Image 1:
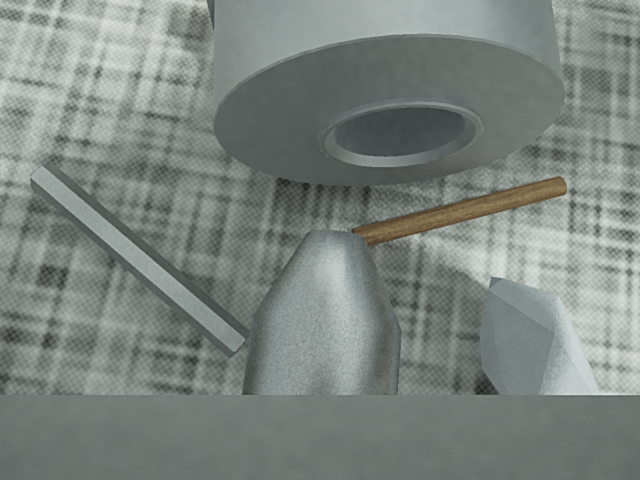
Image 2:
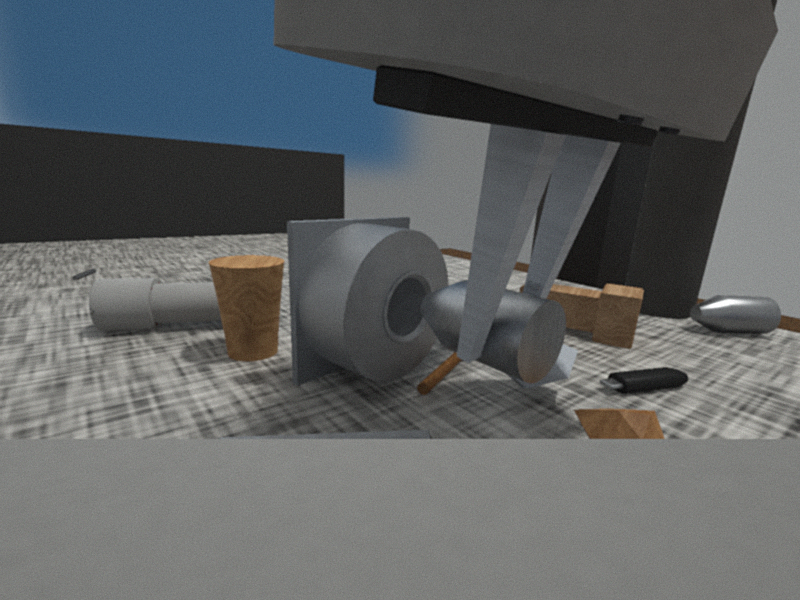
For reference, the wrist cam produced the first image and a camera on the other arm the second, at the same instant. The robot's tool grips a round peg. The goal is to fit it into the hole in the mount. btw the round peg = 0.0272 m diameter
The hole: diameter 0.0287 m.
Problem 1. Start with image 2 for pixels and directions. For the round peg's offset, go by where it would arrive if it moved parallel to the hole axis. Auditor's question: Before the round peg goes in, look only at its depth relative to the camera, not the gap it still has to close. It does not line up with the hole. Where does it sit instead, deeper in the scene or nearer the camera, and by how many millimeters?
Nearer the camera, 18.1 mm
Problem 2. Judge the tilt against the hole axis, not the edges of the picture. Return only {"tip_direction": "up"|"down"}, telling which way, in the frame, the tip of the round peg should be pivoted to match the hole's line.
{"tip_direction": "down"}
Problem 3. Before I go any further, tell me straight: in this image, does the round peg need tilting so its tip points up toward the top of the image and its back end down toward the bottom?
No
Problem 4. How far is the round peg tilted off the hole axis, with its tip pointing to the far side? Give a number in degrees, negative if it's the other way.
+8
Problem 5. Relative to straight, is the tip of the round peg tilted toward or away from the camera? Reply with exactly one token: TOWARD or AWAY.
AWAY
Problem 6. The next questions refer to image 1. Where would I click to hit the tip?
(335, 237)
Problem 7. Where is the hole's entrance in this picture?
(398, 141)
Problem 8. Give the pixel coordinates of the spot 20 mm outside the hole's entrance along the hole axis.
(404, 229)
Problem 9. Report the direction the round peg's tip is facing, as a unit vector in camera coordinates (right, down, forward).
[0.11, -0.97, 0.22]
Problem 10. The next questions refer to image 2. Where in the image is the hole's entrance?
(410, 308)
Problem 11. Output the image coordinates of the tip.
(430, 305)
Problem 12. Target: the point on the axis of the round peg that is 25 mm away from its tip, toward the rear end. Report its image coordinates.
(479, 321)
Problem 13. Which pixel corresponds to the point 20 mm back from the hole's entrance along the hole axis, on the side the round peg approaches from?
(445, 318)
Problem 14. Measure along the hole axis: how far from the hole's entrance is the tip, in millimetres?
23.4 mm
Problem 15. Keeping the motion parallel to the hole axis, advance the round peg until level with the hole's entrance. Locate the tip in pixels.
(388, 293)
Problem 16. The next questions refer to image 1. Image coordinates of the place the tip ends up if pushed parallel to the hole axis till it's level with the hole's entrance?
(331, 122)
